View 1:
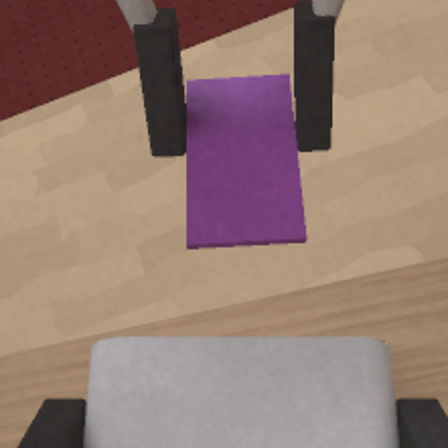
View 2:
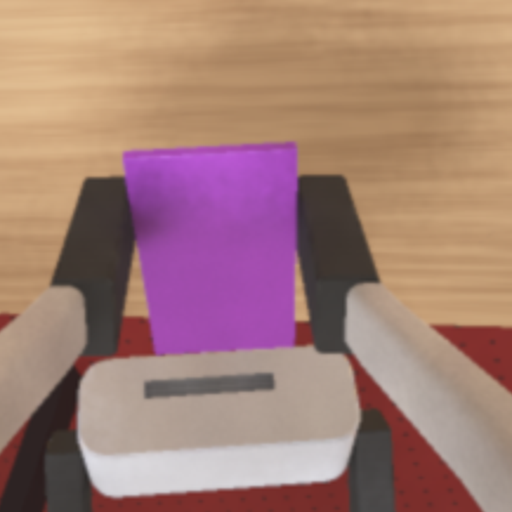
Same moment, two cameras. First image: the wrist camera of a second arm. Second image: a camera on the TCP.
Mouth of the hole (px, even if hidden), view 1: (233, 361)
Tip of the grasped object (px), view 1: (246, 243)
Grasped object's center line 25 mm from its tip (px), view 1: (242, 165)
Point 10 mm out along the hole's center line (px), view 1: (233, 321)
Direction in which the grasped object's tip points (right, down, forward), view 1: [0.04, 0.86, -0.50]
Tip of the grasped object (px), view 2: (224, 347)
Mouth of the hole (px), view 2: (209, 385)
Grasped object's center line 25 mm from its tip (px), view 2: (219, 272)
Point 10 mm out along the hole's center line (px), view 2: (209, 366)
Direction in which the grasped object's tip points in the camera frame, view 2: [0.05, 0.77, 0.64]
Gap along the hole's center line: 28.4 mm
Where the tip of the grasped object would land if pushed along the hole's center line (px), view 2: (224, 404)
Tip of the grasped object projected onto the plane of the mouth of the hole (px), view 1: (247, 353)

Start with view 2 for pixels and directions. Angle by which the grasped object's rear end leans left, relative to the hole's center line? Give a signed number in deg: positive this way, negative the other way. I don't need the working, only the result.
+2.6

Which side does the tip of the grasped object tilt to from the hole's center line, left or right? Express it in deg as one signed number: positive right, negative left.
+2.6

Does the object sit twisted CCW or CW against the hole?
It sits twisted 2.3° CW.

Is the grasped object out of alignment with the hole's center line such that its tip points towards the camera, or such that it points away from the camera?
Towards

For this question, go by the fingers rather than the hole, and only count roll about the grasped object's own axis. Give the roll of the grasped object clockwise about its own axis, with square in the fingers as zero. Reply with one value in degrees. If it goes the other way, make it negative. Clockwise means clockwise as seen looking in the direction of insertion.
-1.0

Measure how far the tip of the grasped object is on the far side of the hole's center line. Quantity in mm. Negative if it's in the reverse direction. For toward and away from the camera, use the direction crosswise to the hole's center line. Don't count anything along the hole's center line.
-4.6

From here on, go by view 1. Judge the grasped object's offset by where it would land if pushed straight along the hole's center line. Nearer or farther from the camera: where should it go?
farther

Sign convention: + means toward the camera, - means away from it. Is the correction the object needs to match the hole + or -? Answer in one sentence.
The correction is -.
